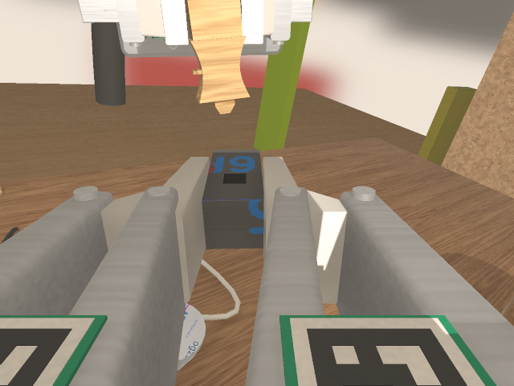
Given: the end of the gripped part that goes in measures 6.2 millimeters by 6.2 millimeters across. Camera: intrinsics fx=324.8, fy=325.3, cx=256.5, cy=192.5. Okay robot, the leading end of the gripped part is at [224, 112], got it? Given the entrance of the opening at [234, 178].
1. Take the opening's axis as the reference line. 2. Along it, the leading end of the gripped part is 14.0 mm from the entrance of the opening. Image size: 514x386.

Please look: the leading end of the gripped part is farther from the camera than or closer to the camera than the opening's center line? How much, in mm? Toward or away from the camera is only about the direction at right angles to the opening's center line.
Farther, 20.1 mm

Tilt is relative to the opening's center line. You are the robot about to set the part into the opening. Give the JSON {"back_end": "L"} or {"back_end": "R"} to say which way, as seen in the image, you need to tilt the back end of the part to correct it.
{"back_end": "R"}

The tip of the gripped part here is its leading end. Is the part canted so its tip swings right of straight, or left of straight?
Right

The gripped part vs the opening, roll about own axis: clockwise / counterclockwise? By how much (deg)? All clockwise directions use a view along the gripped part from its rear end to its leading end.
Counterclockwise, 14°
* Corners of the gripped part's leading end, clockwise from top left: [218, 111], [228, 110], [230, 112], [220, 114]
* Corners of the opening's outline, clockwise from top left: [224, 173], [246, 173], [246, 183], [222, 183]
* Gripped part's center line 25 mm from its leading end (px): [214, 26]
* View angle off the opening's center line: 63°
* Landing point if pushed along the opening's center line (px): [226, 152]
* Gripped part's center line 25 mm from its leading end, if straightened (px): [220, 25]
